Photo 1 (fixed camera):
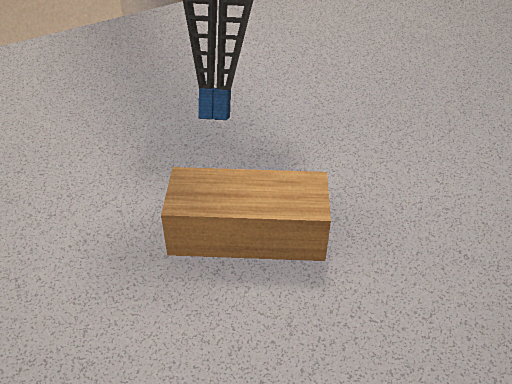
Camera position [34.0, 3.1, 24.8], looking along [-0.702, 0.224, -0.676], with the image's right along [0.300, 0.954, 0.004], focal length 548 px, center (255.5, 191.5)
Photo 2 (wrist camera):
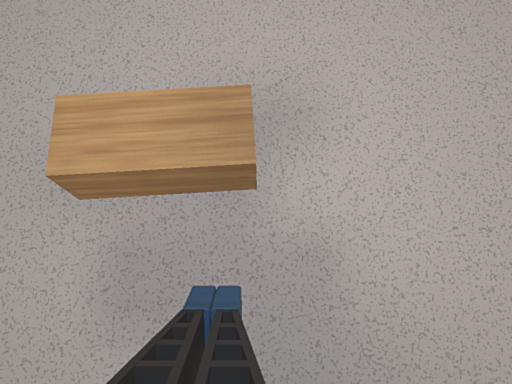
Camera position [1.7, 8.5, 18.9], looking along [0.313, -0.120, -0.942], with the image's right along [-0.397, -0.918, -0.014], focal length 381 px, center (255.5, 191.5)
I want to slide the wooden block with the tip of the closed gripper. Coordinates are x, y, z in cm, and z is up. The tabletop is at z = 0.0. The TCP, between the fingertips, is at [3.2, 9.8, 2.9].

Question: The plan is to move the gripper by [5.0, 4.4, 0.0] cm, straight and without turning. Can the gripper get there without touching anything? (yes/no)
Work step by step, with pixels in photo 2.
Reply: Path of the gripper's tip: [217, 304] to [79, 236]
Height above the table: 2.9 cm to 2.9 cm
Nothing is in the way.
Answer: yes

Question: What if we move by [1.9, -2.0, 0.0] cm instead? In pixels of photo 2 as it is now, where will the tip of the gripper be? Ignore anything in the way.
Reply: [245, 242]

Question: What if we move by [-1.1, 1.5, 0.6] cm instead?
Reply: [188, 347]

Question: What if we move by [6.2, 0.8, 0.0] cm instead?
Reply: [150, 181]

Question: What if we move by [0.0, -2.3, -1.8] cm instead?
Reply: [269, 285]

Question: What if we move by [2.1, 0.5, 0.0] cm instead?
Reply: [188, 260]

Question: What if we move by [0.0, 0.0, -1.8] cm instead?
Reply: [221, 306]
